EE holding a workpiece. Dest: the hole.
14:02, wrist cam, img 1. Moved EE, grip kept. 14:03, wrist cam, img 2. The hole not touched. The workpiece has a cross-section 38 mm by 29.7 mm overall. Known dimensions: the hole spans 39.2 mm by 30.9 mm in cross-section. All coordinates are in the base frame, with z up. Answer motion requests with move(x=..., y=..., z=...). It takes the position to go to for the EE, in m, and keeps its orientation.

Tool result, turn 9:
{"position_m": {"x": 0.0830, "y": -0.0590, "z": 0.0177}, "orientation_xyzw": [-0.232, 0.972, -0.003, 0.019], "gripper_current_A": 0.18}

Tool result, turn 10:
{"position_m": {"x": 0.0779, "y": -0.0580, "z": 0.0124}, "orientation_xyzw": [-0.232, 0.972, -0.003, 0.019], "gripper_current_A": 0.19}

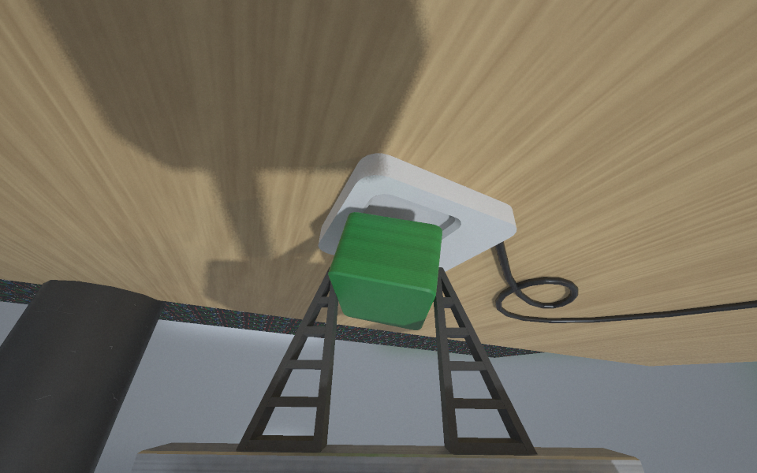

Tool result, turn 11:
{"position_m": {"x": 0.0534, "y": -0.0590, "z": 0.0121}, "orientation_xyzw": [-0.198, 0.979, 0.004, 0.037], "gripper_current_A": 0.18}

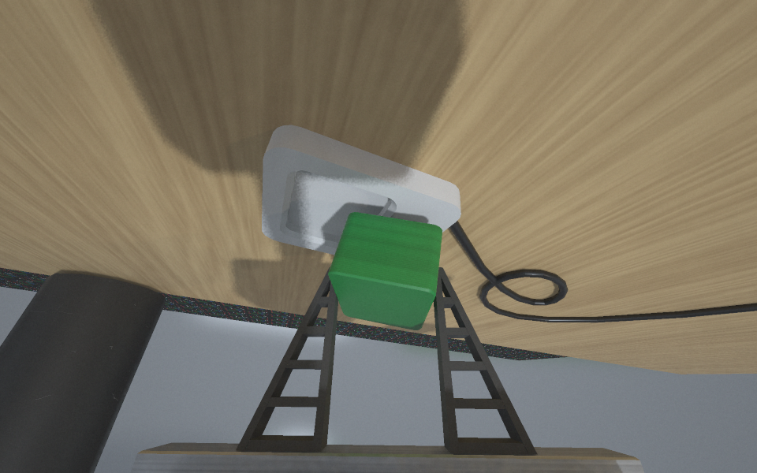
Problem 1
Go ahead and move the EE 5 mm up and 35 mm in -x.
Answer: move(x=0.0184, y=-0.0590, z=0.0171)
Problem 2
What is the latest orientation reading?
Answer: [-0.198, 0.979, 0.004, 0.037]
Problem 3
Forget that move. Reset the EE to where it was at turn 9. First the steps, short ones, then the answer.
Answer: Now at {"x": 0.0534, "y": -0.0590, "z": 0.0121}
Move by {"x": 0.0296, "y": 0.0000, "z": 0.0056}
x: 0.0534 + 0.0296 = 0.0830
y: -0.0590 + 0.0000 = -0.0590
z: 0.0121 + 0.0056 = 0.0177
Answer: move(x=0.0830, y=-0.0590, z=0.0177)
